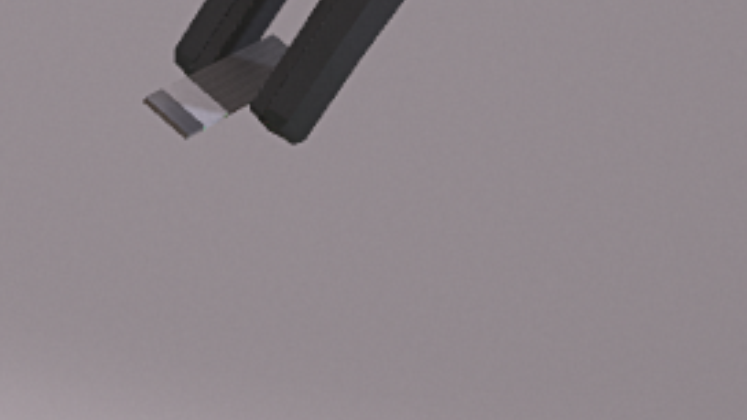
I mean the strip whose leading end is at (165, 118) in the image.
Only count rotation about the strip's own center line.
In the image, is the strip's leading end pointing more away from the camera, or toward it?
toward
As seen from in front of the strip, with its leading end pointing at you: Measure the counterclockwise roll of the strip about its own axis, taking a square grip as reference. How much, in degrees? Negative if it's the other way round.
-9
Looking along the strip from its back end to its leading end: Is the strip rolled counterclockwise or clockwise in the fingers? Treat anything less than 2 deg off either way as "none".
counterclockwise
